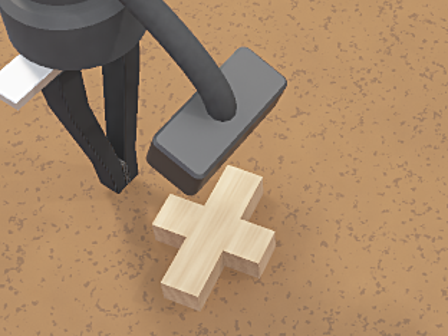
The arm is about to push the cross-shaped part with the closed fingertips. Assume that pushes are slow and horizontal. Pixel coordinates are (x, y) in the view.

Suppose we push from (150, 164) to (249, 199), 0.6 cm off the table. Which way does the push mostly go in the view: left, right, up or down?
right

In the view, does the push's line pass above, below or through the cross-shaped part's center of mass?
Above it

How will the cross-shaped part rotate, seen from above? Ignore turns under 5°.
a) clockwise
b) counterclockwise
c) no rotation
a
